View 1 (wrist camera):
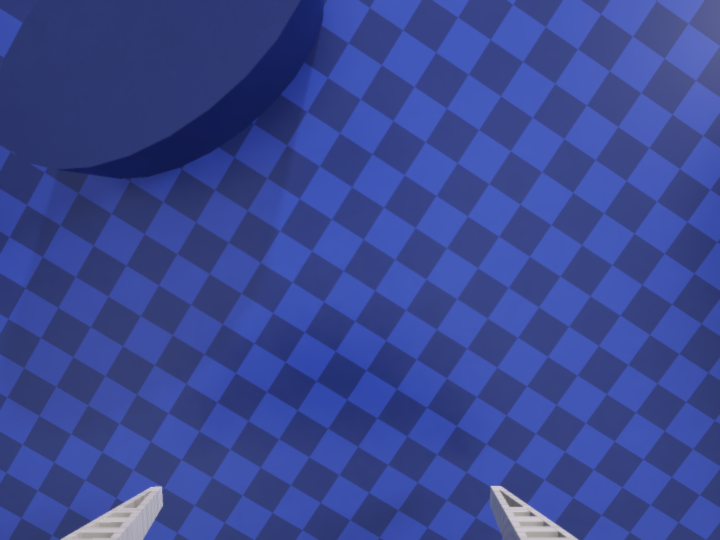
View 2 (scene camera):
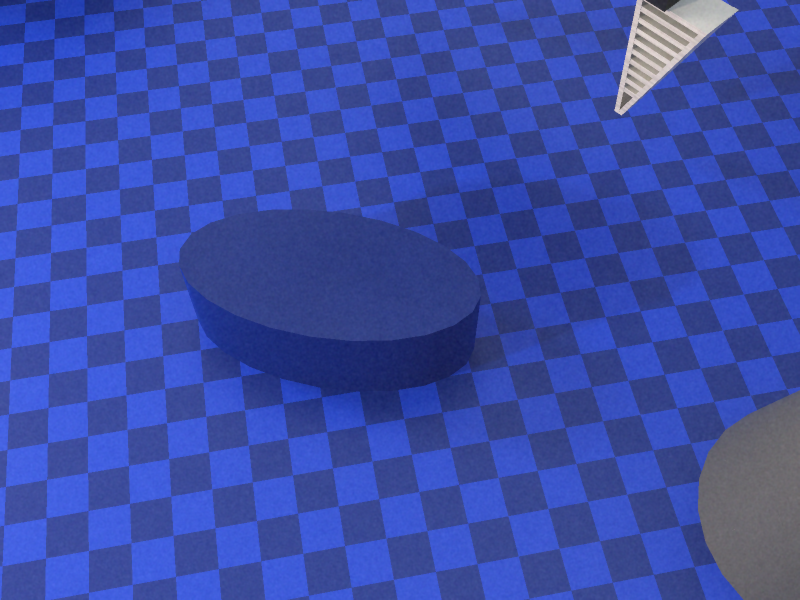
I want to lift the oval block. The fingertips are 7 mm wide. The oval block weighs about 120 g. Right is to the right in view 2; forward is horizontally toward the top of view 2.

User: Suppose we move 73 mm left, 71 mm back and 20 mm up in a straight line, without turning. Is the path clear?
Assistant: Yes
